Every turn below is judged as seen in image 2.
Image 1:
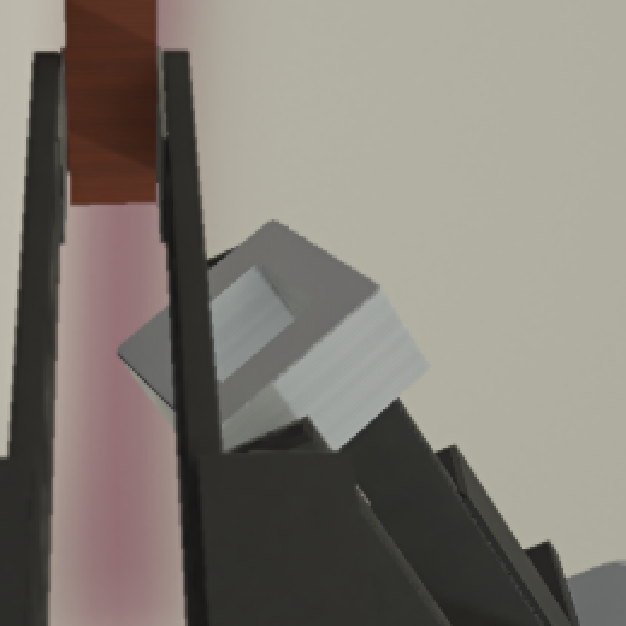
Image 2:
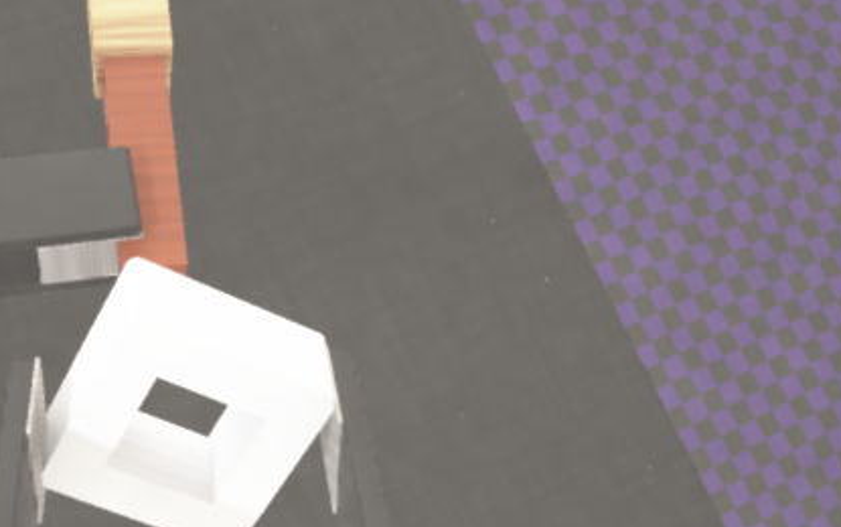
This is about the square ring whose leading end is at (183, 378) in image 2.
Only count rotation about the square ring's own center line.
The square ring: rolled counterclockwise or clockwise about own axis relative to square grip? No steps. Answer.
Clockwise
